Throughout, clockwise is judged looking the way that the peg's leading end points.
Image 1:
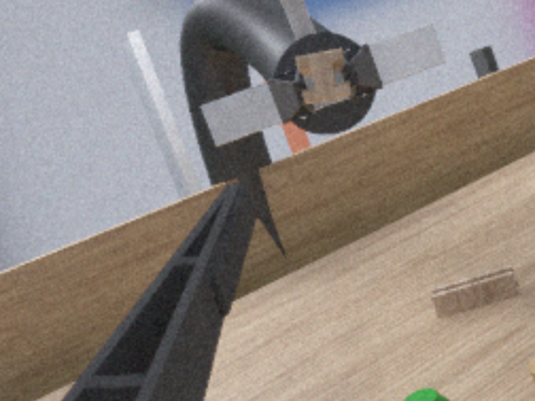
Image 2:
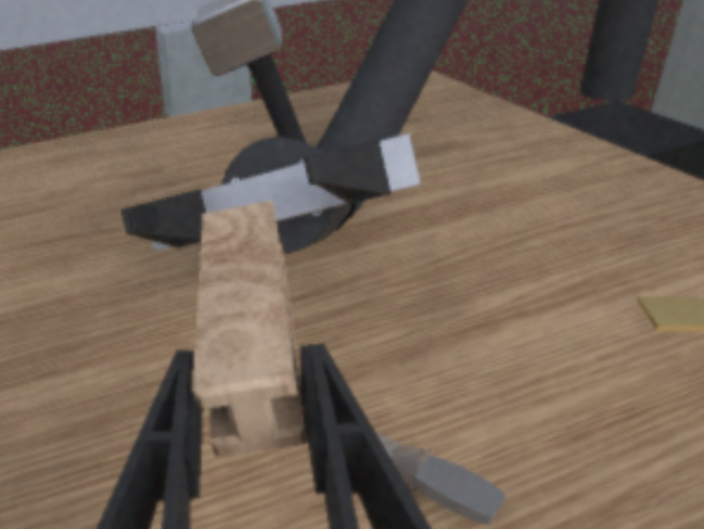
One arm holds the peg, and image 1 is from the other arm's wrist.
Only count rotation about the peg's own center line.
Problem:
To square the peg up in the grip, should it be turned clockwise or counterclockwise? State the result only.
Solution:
clockwise
